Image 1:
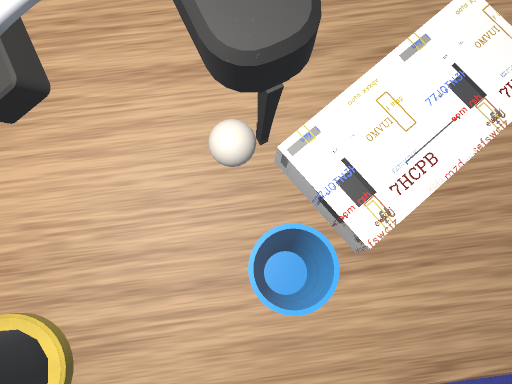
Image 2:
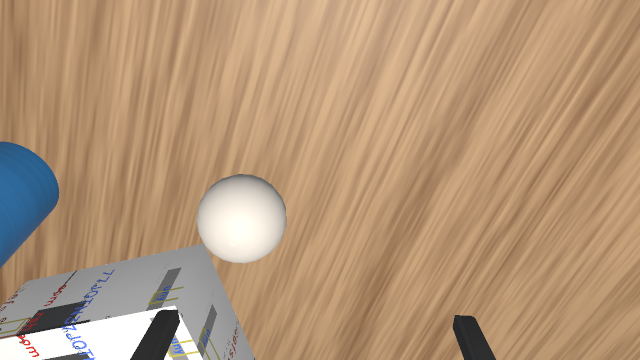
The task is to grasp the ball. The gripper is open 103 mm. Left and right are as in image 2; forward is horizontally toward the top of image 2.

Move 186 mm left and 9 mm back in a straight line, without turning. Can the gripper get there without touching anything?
No
